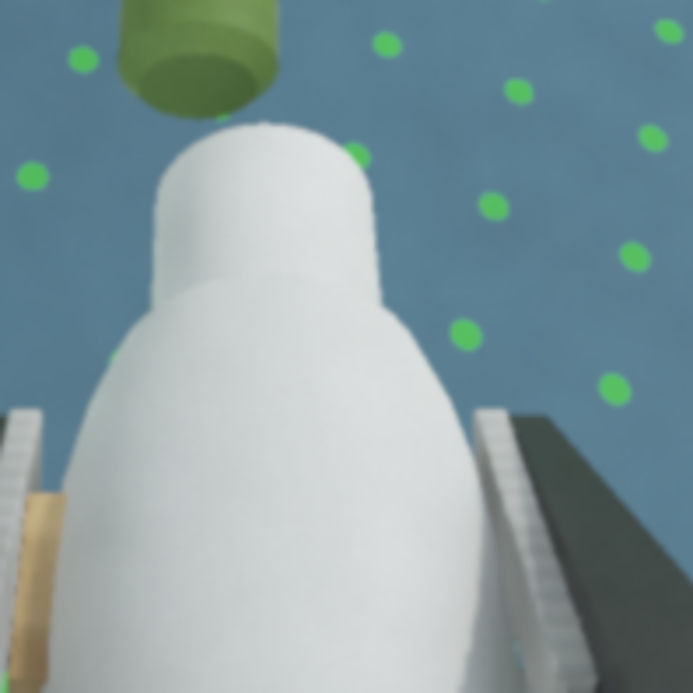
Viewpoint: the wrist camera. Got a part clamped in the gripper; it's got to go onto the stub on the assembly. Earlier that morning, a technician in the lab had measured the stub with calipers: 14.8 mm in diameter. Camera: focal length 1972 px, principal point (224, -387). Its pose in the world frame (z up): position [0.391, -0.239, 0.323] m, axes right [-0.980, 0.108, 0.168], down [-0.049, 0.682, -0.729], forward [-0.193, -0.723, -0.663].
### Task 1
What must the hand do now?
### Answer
Swing the part's back end 16° away from the viewer, pivoting on its leading end. Shift the part 5.8 mm to the left and 3.4 mm toward the viewer. Then slide it straight on.
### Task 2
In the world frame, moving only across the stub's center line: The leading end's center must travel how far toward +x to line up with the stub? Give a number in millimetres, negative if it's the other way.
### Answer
+6.3
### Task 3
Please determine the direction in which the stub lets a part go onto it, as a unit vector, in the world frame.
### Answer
[-0.10, -0.99, 0.02]
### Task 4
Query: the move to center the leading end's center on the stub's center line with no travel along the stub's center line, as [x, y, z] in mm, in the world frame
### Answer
[6.3, -0.6, 2.4]
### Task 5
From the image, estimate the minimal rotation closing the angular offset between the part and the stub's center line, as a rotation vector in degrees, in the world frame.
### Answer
[-16, 2, 3]
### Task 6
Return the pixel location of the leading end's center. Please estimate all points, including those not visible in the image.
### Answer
(263, 205)
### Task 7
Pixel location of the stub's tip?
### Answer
(198, 87)
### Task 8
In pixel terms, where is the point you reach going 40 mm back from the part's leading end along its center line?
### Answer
(273, 614)
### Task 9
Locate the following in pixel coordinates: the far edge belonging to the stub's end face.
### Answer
(199, 120)
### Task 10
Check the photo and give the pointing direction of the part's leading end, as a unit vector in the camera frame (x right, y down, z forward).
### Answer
[0.00, -0.45, 0.89]
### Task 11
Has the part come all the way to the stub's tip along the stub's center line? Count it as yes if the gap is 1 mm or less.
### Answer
no
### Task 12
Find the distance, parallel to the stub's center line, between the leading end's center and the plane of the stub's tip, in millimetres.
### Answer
9.9 mm
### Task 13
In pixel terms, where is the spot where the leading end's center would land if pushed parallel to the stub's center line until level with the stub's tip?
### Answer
(261, 107)
